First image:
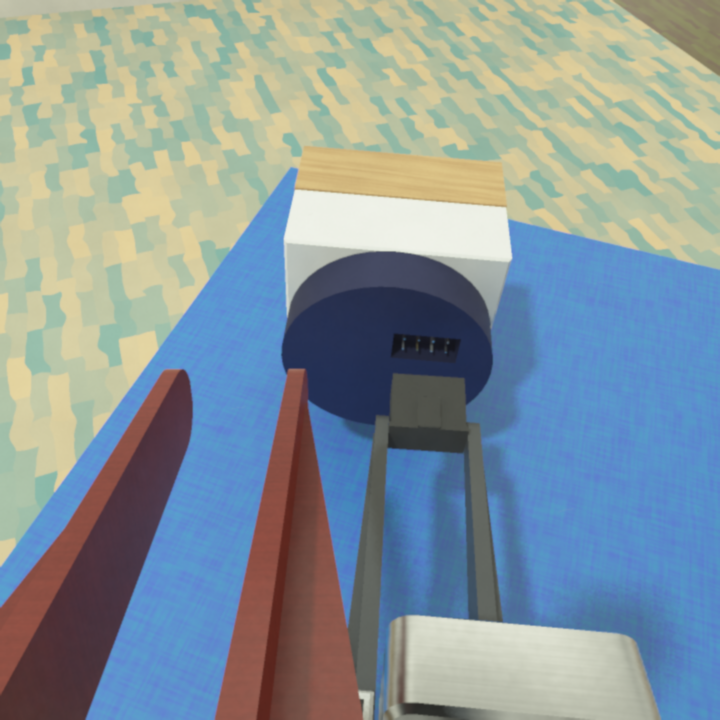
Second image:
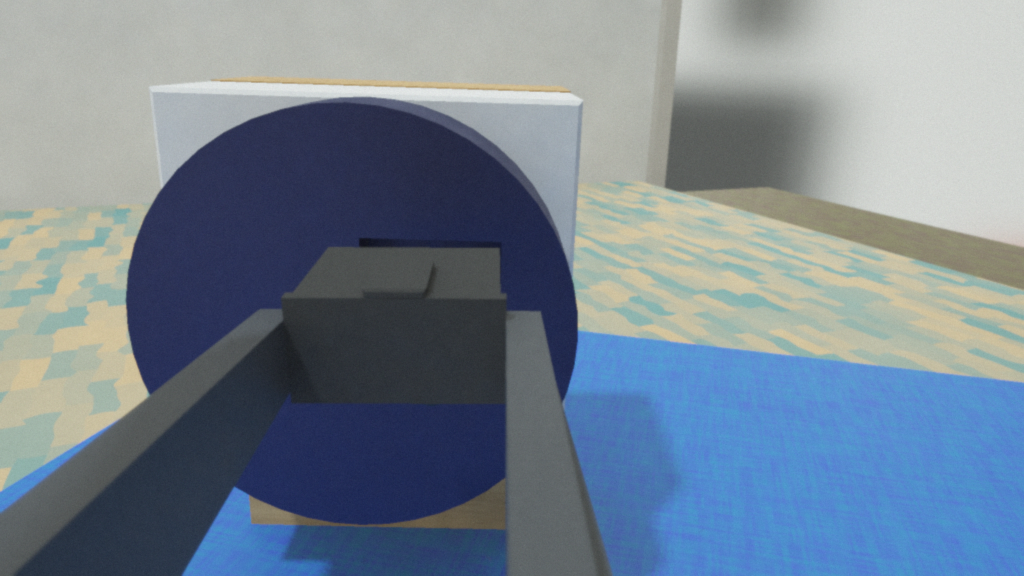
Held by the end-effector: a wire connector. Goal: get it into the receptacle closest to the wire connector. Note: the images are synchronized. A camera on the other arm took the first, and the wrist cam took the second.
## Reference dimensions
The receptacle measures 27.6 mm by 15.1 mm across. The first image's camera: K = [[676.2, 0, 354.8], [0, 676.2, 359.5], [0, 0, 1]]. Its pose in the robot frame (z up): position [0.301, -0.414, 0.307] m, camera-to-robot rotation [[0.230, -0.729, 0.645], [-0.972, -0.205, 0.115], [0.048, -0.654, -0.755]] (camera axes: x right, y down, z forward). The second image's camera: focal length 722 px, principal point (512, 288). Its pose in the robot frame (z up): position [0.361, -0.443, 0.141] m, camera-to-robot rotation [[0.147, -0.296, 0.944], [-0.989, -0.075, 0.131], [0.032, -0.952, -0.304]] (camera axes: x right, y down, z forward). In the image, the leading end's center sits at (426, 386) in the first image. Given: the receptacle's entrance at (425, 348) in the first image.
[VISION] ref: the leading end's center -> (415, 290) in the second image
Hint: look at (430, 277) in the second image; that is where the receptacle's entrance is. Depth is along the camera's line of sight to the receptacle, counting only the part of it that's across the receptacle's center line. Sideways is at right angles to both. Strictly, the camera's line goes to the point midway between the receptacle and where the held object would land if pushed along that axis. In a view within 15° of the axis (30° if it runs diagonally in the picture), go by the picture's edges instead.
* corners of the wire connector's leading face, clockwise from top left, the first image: (392, 372), (464, 377), (458, 400), (390, 395)
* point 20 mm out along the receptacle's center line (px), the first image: (424, 385)
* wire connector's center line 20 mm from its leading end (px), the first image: (426, 430)
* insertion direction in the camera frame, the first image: [0.07, -0.75, 0.66]
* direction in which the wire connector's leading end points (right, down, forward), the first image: [0.06, -0.77, 0.63]
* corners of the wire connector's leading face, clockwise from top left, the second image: (328, 246), (499, 247), (498, 331), (335, 331)
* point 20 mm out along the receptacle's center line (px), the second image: (419, 311)
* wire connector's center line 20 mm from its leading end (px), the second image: (400, 339)
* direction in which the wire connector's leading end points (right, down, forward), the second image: [-0.02, -0.33, 0.94]
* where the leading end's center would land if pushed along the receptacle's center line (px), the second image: (430, 251)
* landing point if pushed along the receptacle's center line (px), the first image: (426, 340)
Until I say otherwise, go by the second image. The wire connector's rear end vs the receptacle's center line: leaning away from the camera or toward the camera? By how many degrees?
away, 1 degree
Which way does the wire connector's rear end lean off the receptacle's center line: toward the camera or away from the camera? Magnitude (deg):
away, 1 degree
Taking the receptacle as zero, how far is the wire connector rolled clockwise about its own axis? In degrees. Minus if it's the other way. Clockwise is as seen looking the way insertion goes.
-1
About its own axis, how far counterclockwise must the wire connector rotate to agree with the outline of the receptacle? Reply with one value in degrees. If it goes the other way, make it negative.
-1
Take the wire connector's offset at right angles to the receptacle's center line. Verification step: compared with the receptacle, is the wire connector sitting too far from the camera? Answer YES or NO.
NO
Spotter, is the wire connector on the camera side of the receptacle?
Yes
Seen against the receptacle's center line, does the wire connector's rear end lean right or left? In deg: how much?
right, 1 degree
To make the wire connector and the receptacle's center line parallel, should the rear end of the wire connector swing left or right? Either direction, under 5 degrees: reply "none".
none
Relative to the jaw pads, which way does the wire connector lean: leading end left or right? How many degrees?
left, 1 degree
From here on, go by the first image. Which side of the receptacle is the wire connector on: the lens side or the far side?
the lens side
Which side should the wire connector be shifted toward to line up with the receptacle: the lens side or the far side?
the far side
